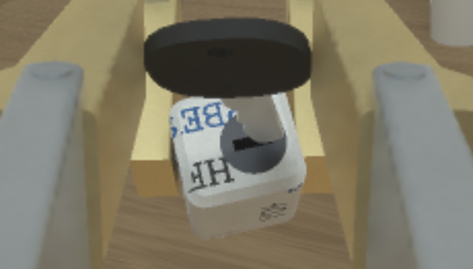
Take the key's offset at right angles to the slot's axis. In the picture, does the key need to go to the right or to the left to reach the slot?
It needs to go to the left.

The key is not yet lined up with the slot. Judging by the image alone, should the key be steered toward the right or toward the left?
Toward the left

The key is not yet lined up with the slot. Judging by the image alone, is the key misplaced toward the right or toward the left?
Toward the right

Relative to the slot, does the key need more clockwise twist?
No.

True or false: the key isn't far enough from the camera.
True

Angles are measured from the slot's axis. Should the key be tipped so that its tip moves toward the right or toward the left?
Its tip should move toward the left.

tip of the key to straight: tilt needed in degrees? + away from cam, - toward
-3°
